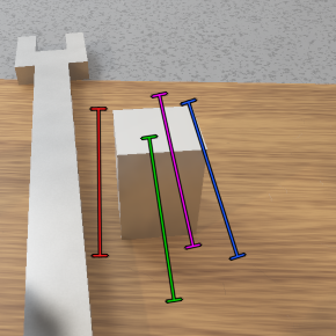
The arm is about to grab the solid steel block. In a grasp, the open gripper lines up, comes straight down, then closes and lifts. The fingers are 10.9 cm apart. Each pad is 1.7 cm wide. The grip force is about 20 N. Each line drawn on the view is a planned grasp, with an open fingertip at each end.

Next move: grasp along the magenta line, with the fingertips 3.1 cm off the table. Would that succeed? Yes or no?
Yes
